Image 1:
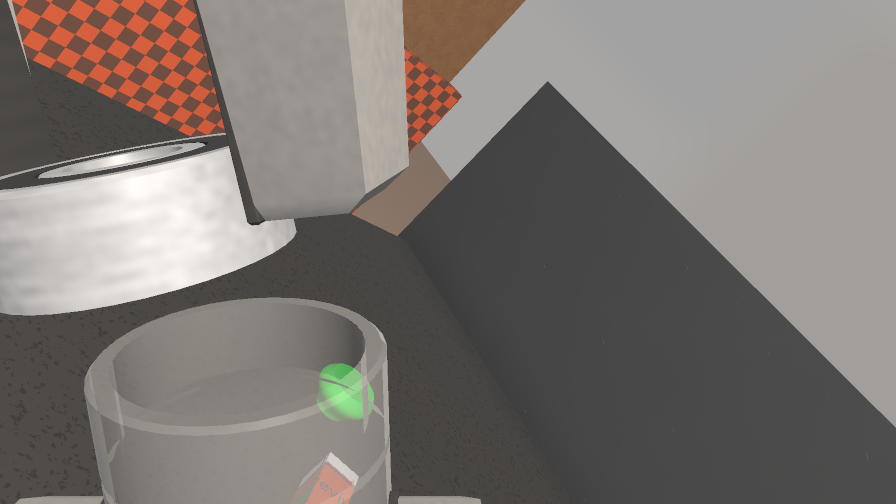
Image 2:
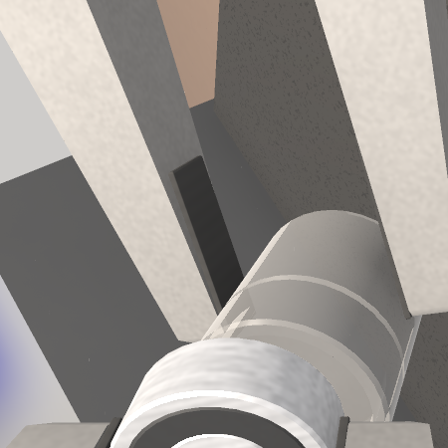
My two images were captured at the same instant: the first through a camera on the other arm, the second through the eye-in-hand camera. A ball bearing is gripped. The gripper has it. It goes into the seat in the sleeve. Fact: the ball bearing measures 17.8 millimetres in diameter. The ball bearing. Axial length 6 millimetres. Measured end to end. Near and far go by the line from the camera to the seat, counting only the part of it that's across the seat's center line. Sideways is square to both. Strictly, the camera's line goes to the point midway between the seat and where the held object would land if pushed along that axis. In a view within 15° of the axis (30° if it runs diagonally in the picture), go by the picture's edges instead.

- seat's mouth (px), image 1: (242, 350)
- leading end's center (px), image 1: (153, 259)
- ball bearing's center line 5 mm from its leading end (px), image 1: (130, 180)
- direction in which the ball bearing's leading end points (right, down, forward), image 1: [0.16, 0.95, 0.28]
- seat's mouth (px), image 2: (284, 408)
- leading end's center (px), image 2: (241, 420)
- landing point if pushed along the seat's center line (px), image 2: (281, 346)
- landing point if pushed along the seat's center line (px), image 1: (173, 402)
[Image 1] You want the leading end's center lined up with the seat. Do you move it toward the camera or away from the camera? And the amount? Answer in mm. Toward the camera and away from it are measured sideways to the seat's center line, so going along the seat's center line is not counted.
away, 6.3 mm
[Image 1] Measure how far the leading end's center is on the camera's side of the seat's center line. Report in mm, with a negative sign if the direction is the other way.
6.3
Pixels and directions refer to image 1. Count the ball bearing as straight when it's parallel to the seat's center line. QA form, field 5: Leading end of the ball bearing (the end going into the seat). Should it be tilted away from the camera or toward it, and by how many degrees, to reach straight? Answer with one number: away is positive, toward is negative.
6°
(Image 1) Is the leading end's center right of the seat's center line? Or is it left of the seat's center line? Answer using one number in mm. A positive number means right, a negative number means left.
-5.0
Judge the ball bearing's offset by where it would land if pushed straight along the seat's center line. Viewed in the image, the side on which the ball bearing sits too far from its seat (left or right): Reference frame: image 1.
Left
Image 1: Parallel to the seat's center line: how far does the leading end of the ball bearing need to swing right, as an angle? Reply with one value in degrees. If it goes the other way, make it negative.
-8
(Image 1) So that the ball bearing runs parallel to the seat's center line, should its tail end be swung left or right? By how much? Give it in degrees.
right, 8°
